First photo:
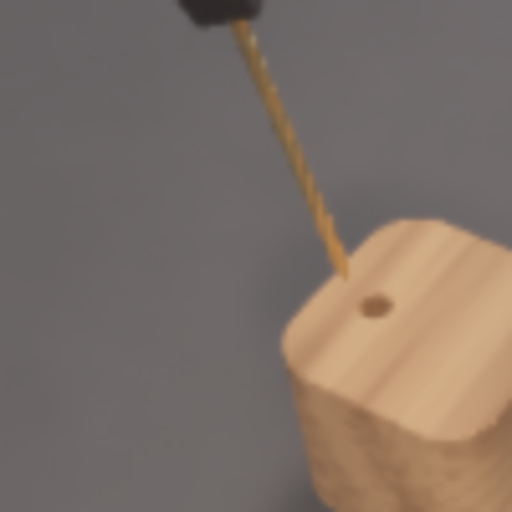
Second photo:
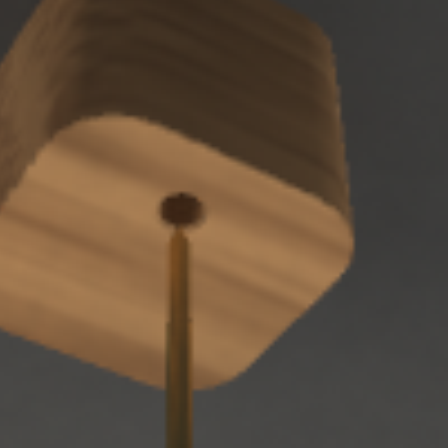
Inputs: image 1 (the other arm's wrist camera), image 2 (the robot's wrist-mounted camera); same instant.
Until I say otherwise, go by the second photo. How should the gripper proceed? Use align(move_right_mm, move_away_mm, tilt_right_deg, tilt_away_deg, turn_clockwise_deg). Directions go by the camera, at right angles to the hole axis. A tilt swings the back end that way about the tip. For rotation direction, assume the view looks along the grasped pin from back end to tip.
align(0.2, 4.1, 0, 10, 0)
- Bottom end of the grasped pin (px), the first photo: (347, 279)
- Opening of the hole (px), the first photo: (375, 305)
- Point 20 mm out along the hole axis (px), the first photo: (363, 222)
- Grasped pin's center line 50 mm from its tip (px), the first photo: (245, 41)
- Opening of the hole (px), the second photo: (181, 212)
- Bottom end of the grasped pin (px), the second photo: (179, 227)
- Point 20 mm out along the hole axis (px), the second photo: (179, 338)
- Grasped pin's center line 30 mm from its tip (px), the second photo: (179, 399)
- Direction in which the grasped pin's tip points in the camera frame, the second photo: [0.00, -0.73, 0.68]
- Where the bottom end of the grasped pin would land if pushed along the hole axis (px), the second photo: (179, 188)
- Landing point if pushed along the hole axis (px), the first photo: (351, 306)
